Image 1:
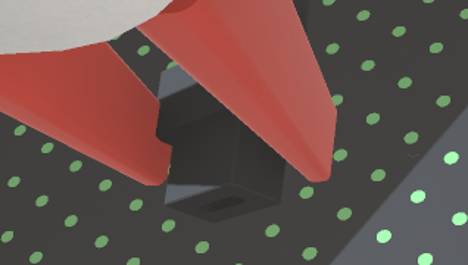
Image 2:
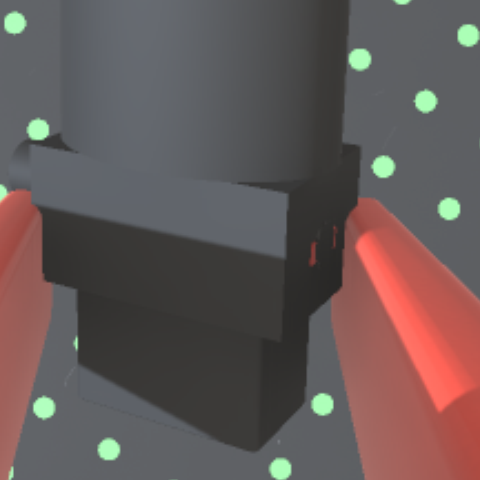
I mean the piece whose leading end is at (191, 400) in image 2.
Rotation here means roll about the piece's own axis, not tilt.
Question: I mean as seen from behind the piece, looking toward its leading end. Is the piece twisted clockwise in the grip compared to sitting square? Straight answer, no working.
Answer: yes
